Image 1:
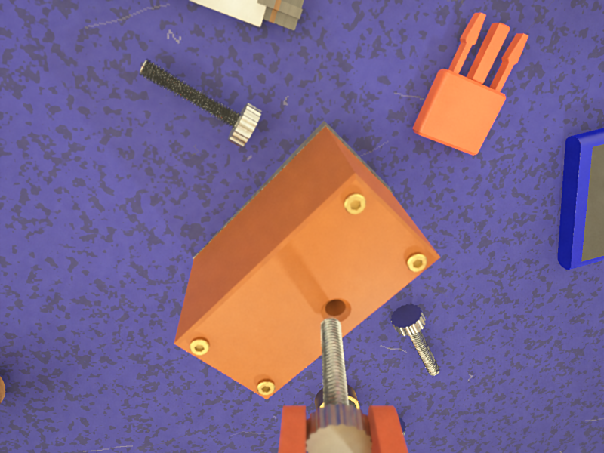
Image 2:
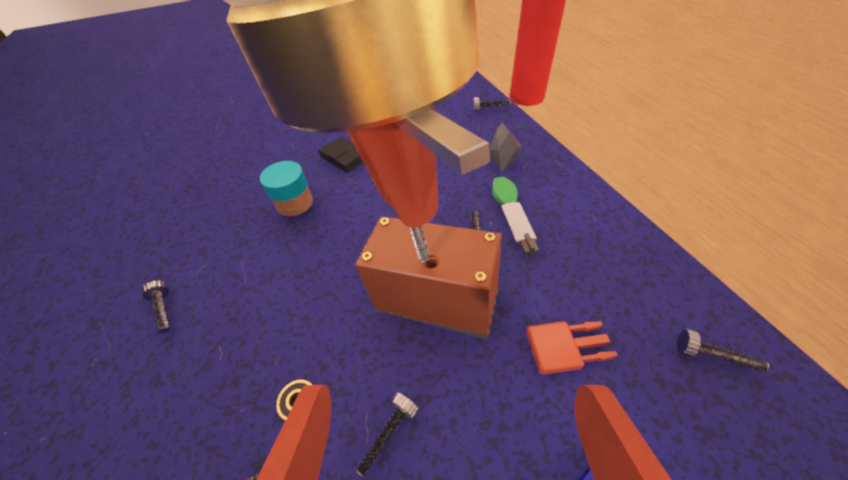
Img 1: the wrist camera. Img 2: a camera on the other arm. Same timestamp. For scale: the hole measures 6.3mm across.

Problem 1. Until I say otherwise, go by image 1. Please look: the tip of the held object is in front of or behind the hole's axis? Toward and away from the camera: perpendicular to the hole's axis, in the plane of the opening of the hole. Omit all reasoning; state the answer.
behind

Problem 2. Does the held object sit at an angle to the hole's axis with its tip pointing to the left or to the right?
right
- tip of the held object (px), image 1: (330, 325)
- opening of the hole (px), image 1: (336, 310)
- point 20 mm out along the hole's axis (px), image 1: (349, 360)
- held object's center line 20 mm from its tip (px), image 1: (334, 378)
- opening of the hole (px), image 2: (431, 261)
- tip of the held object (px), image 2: (424, 257)
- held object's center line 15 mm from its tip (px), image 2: (418, 237)
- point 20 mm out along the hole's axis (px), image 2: (426, 236)
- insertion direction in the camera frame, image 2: [0.12, 0.65, 0.75]
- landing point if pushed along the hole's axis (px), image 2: (424, 261)
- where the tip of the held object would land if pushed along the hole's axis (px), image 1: (328, 318)
